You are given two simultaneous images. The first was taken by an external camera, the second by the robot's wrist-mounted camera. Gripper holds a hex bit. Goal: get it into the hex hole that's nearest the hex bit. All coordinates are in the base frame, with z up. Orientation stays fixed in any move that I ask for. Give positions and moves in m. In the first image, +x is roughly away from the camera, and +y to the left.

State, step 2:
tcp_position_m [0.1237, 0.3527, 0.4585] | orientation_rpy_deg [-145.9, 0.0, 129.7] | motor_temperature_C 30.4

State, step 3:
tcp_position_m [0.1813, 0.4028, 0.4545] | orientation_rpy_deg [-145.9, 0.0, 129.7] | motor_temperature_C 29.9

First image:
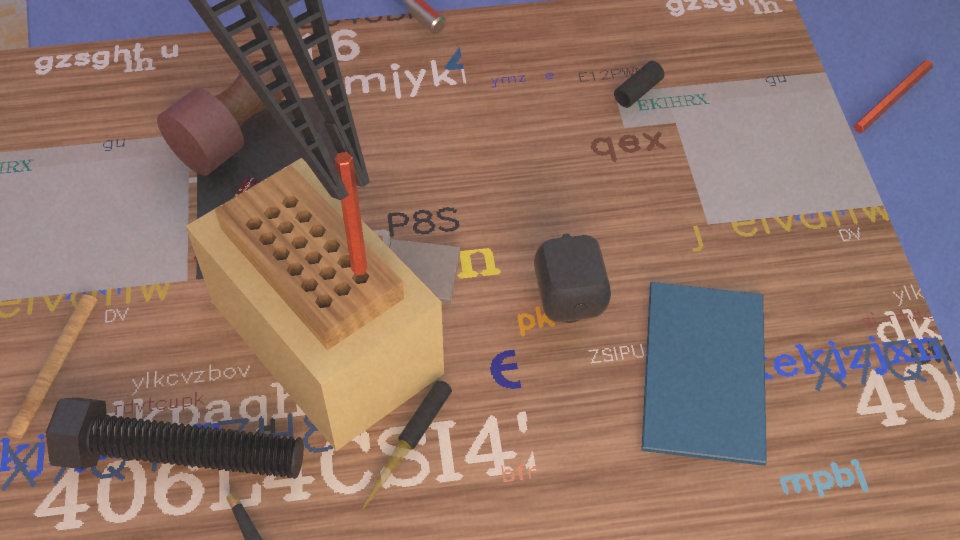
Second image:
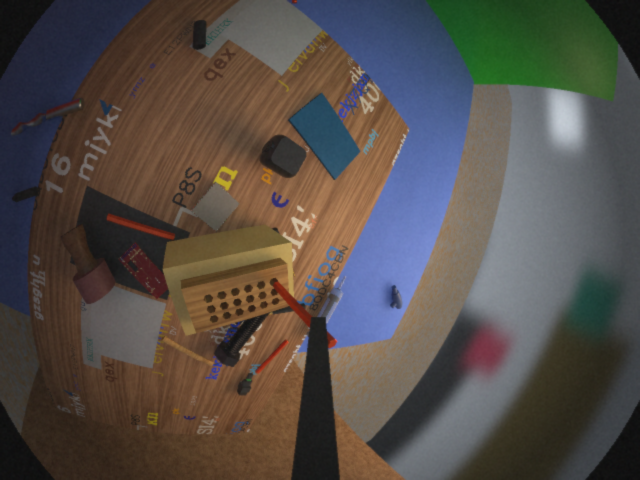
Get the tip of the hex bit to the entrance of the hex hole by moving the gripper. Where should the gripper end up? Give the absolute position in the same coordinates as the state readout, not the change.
[0.1813, 0.4028, 0.4487]
